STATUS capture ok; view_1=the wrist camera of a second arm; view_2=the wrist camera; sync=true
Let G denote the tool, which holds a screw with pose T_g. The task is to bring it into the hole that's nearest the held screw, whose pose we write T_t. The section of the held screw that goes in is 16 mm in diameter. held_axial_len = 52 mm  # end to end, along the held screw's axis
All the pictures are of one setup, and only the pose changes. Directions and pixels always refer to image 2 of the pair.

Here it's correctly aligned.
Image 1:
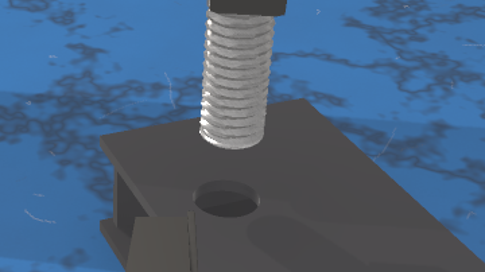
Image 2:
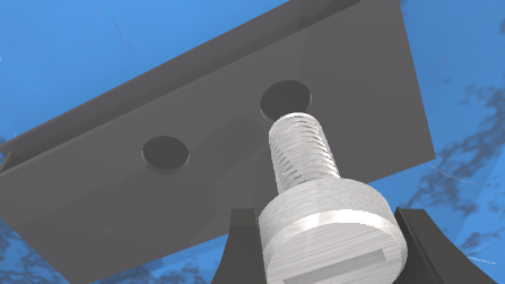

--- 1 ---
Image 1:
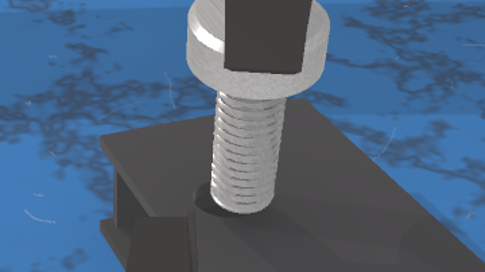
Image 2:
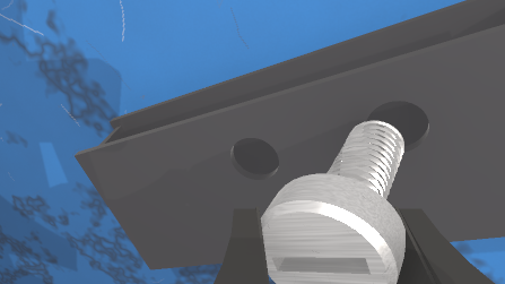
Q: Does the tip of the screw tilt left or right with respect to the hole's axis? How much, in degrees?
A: 9° right
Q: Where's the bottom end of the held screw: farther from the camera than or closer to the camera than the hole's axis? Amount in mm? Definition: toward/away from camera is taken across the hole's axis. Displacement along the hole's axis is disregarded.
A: 3 mm farther
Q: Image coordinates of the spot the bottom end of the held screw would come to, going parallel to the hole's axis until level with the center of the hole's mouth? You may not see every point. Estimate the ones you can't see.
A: (377, 135)

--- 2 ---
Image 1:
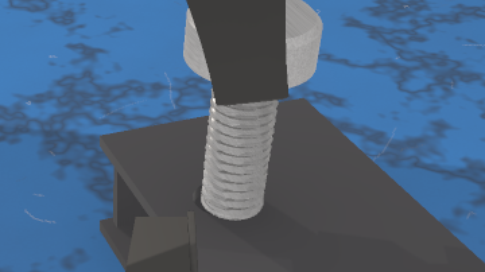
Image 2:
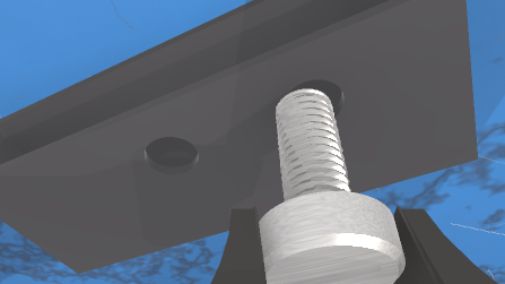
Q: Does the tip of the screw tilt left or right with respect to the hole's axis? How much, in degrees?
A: 2° right
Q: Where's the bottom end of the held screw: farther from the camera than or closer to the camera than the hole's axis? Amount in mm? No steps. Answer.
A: 0 mm
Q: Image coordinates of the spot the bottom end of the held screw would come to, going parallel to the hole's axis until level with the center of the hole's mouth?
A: (303, 108)

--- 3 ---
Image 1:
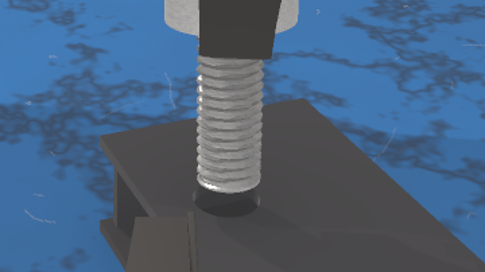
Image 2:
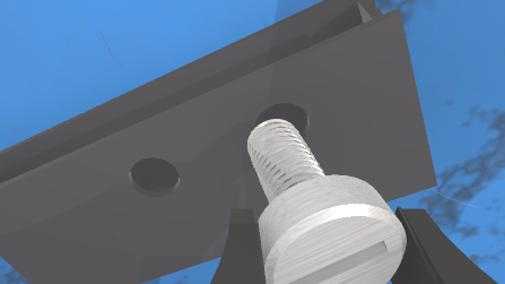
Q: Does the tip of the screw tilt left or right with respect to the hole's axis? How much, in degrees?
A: 9° left
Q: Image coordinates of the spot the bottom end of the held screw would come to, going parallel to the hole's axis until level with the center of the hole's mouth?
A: (269, 127)
